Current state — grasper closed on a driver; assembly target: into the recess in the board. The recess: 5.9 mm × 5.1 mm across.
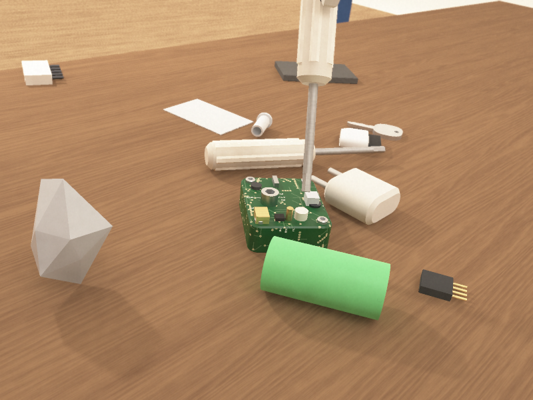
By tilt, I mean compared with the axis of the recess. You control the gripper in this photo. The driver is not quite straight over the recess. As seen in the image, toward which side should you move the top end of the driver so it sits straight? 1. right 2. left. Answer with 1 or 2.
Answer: 1

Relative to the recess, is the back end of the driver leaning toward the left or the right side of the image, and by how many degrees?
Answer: Toward the left side, 4 degrees

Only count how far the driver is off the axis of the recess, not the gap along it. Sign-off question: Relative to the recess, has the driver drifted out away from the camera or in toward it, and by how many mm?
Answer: In toward the camera, 6 mm

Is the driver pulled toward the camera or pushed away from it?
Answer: pulled

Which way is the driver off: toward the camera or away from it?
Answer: Toward the camera, 6 mm.

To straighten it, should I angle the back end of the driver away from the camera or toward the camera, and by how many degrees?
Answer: Toward the camera, 28 degrees

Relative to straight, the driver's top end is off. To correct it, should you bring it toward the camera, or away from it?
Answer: toward

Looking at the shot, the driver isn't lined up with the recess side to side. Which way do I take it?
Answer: Left
